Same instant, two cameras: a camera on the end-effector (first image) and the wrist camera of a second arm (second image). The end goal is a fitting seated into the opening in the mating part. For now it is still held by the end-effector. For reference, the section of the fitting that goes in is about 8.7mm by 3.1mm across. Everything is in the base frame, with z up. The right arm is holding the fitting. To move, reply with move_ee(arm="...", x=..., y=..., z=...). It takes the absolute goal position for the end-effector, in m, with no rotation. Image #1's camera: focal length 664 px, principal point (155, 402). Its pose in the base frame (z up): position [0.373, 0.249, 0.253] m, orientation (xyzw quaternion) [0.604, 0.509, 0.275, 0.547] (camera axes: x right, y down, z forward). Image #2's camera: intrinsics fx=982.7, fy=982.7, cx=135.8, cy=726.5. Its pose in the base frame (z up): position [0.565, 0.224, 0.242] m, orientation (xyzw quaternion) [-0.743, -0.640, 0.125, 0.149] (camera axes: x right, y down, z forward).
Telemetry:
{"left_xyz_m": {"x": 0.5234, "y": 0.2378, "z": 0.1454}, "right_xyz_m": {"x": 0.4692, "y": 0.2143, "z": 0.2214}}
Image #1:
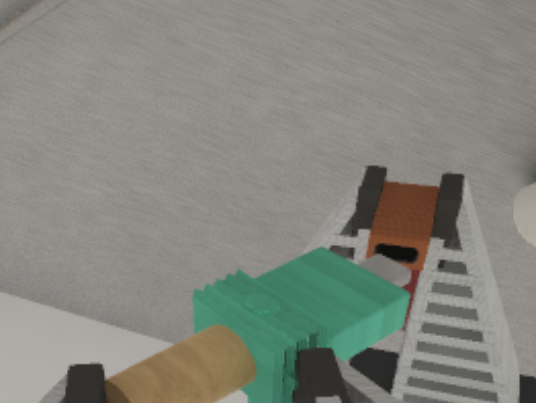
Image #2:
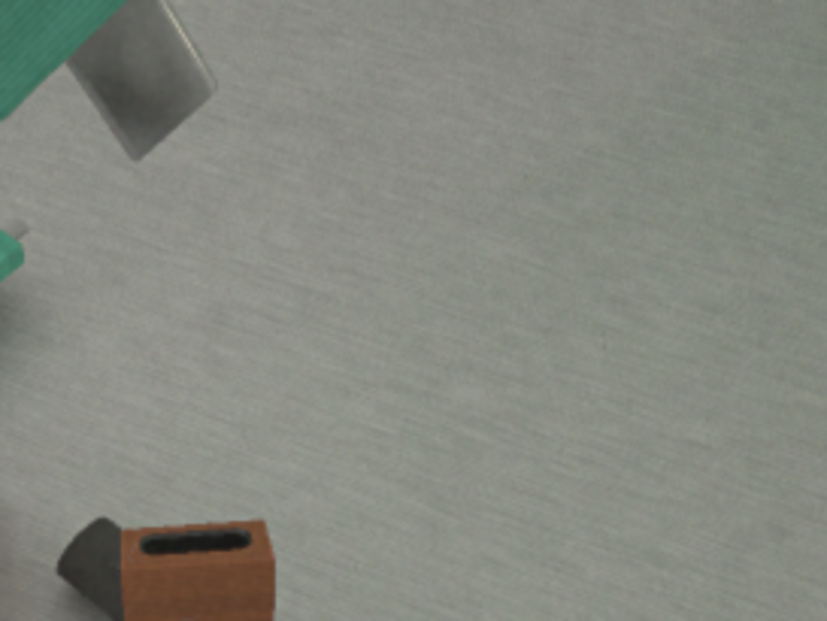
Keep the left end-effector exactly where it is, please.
move_ee(arm="left", x=0.5234, y=0.2378, z=0.1454)
